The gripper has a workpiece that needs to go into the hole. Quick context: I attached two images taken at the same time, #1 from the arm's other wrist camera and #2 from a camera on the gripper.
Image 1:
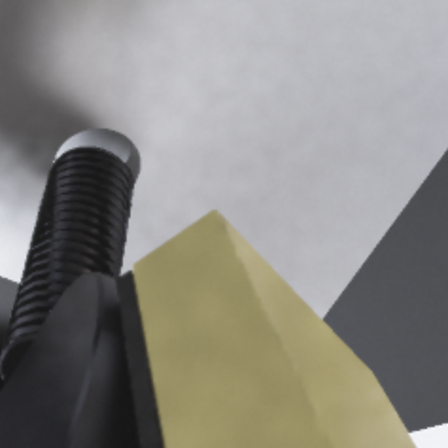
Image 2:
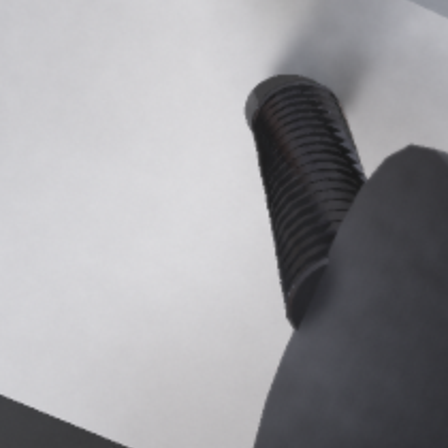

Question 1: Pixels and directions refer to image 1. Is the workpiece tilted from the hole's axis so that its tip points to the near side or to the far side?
Near side
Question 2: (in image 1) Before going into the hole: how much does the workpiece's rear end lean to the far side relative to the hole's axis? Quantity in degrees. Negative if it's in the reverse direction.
2
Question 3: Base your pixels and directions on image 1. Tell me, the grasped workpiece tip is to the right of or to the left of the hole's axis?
Left
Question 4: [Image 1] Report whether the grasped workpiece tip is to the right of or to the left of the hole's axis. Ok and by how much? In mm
Left, 1.0 mm
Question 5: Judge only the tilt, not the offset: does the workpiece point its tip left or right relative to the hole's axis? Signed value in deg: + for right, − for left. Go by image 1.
16
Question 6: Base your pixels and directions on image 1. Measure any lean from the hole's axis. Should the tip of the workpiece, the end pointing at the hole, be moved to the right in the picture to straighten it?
No
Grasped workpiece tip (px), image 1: [91, 179]
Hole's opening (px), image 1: [97, 167]
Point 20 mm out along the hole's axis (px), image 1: [126, 268]
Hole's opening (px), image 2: [292, 114]
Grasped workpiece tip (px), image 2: [297, 119]
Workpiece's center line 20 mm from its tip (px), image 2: [327, 230]
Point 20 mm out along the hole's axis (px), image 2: [263, 242]
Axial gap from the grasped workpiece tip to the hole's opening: 1.7 mm
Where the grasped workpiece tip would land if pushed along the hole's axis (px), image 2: [299, 110]
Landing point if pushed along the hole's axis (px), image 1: [89, 172]
